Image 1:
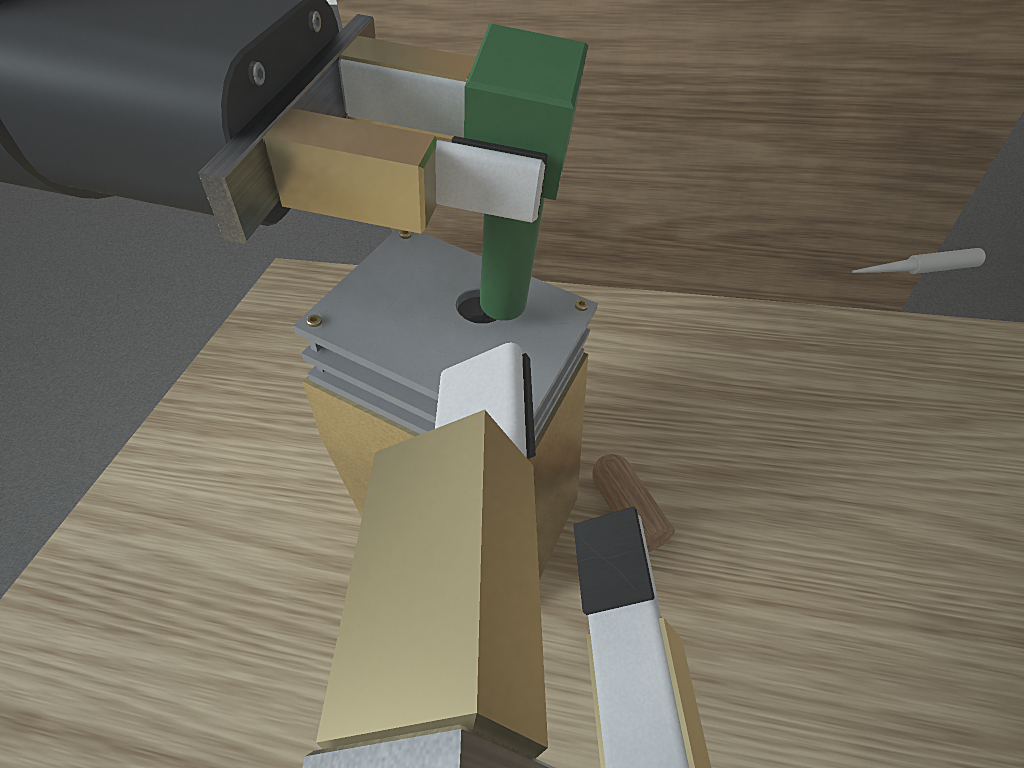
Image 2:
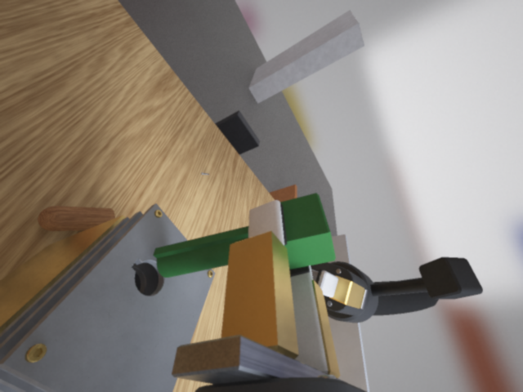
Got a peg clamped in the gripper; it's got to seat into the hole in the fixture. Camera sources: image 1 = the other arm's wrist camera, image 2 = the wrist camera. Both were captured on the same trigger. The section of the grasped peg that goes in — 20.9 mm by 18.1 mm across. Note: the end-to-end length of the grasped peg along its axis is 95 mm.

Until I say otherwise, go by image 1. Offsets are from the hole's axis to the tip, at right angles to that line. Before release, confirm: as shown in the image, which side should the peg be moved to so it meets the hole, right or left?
Left
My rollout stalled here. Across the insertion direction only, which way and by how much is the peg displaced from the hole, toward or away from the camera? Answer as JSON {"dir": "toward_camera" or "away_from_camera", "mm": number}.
{"dir": "toward_camera", "mm": 3.6}
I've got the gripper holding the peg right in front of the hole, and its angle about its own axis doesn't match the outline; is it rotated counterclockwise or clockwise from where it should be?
It's rotated 16° counterclockwise from where it should be.
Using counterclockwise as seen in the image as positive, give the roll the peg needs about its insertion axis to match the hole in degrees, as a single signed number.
-16
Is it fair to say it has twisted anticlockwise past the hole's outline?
Yes
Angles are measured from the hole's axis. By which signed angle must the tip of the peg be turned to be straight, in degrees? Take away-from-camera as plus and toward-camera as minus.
-10°
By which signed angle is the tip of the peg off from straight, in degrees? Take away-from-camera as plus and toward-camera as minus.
+10°
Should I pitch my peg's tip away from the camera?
No.
